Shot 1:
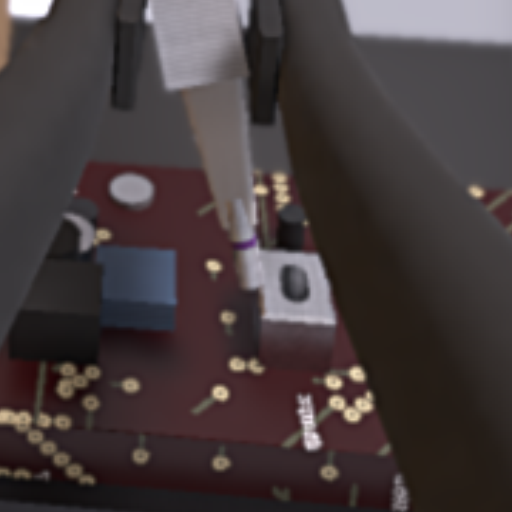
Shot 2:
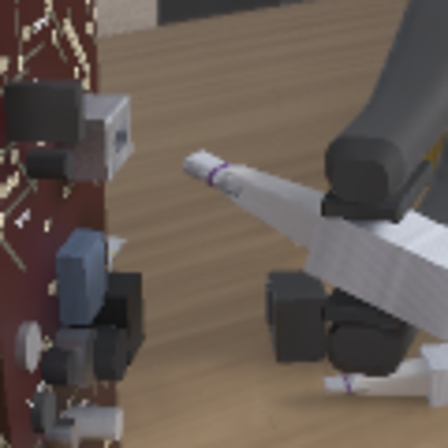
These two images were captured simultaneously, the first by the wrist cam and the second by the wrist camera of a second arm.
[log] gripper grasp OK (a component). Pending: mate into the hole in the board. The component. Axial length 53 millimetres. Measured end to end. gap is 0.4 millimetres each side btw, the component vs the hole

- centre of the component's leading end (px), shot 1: (251, 279)
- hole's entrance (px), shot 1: (294, 283)
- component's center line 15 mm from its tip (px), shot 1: (222, 136)
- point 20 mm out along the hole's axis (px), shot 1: (308, 131)
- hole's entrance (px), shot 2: (121, 137)
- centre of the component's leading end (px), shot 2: (193, 162)
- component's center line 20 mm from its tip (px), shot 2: (321, 223)
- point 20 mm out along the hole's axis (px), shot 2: (278, 144)
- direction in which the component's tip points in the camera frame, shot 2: [-0.84, -0.42, 0.34]
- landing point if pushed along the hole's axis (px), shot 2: (139, 159)
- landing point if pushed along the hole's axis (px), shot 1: (246, 335)
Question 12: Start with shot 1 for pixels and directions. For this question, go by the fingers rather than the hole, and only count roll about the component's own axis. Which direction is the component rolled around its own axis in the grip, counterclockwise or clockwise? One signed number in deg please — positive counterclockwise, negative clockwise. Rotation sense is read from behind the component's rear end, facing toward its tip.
-2.7
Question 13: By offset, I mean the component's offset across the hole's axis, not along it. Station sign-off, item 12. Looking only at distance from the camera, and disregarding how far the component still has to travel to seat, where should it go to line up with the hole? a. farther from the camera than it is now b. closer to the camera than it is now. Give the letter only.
a
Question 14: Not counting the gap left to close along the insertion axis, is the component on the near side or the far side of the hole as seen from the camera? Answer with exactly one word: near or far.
near
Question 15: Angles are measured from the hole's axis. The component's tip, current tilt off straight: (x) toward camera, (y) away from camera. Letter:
x
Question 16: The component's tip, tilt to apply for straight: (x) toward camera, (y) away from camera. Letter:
y
